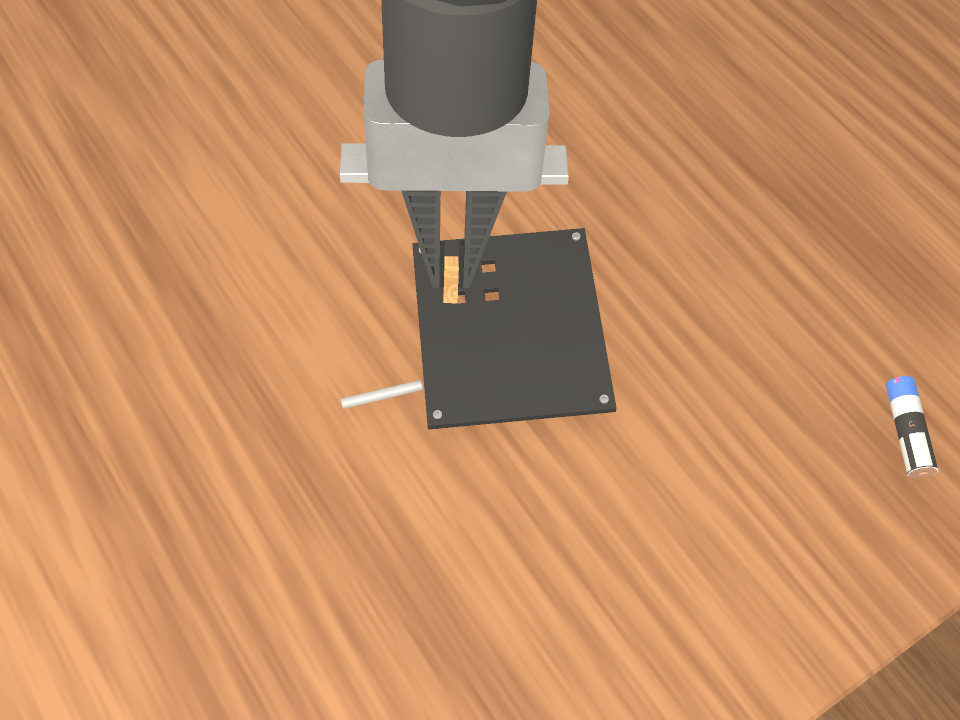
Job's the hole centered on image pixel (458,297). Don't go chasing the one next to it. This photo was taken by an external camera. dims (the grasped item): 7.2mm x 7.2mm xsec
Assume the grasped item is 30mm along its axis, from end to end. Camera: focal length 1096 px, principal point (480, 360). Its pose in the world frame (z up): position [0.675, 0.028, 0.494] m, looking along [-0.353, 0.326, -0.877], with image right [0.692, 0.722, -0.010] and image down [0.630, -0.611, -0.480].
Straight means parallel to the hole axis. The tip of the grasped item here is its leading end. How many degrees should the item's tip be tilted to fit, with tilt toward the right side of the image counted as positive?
3°
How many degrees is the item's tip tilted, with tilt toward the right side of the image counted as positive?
-3°
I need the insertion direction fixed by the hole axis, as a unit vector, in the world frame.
[0.00, 0.00, -1.00]
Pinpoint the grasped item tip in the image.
(450, 297)
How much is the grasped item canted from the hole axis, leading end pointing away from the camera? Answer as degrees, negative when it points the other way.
-5
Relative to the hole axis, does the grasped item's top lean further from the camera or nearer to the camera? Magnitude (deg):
Further, 5°
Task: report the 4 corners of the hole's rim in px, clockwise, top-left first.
(450, 291), (464, 290), (465, 302), (451, 303)
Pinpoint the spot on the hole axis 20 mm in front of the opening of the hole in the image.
(457, 276)
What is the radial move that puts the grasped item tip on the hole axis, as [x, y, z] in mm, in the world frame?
[-1.9, 6.9, 0.0]
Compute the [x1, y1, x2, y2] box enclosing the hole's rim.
[450, 290, 465, 303]
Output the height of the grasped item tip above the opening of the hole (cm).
0.92 cm
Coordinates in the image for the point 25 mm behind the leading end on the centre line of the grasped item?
(451, 267)
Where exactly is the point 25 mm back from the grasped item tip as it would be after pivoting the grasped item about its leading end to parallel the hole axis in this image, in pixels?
(448, 271)
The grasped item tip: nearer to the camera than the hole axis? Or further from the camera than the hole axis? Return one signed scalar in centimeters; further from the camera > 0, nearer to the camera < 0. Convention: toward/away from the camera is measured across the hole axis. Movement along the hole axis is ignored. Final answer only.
-0.59
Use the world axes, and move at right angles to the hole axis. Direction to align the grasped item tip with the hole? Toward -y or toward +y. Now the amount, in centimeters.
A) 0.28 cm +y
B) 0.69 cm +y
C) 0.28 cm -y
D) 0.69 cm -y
B
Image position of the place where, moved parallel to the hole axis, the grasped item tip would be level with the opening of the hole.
(451, 307)
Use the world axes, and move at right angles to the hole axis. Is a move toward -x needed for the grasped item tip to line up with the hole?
Yes
